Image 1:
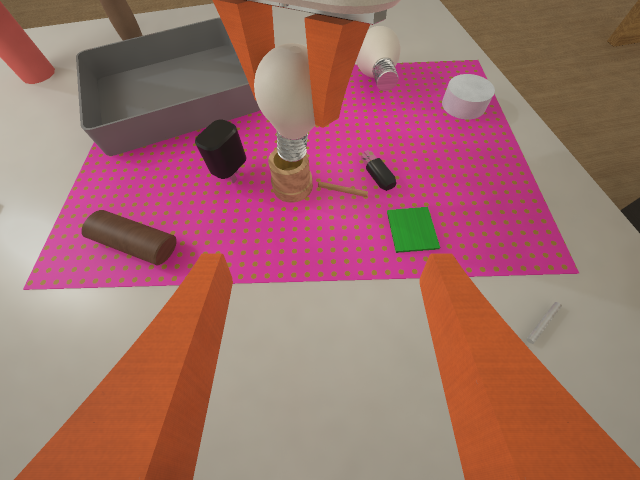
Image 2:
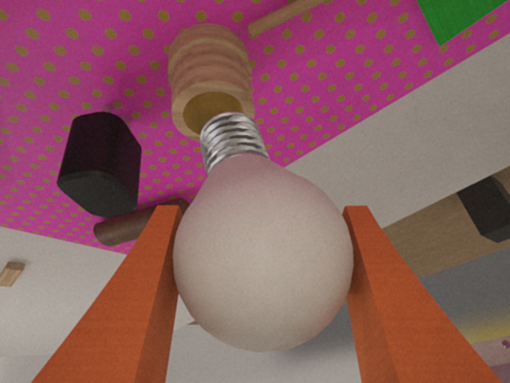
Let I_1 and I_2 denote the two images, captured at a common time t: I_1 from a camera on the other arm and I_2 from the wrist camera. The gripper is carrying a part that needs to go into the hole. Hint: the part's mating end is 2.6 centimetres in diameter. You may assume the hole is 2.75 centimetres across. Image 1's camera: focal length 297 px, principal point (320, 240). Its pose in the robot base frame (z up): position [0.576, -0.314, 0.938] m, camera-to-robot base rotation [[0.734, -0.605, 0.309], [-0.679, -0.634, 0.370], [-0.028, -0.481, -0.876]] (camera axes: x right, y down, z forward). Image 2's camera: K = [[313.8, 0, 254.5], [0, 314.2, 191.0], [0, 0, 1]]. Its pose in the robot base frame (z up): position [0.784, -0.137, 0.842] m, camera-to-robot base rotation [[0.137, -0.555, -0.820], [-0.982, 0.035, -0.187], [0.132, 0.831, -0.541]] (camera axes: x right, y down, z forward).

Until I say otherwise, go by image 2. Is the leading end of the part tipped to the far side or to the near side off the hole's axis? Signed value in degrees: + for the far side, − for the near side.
6
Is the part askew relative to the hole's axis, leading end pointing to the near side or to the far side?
far side
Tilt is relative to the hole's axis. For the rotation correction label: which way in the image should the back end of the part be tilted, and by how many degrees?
Left, 6°
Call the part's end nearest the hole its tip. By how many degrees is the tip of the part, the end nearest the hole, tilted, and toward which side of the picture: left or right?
6° to the left
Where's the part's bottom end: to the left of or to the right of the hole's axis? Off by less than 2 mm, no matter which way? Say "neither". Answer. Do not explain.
right
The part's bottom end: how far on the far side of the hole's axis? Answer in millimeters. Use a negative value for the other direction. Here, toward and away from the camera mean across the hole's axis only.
-0.4
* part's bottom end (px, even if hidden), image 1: (291, 151)
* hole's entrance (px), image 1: (288, 159)
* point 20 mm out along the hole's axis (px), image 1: (285, 142)
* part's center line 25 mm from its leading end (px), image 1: (292, 128)
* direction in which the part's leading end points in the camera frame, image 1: [-0.11, 0.49, 0.87]
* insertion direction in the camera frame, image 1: [0.03, 0.48, 0.88]
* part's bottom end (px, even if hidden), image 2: (229, 134)
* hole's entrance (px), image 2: (214, 116)
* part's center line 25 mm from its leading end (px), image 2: (240, 177)
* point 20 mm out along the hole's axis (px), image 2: (217, 149)
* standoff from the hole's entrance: 12.4 mm
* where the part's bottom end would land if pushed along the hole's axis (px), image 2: (226, 114)
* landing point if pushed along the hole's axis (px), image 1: (293, 161)
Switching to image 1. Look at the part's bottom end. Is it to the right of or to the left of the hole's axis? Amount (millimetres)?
4.0 mm right
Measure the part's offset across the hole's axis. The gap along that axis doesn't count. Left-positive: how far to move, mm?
4.0 mm
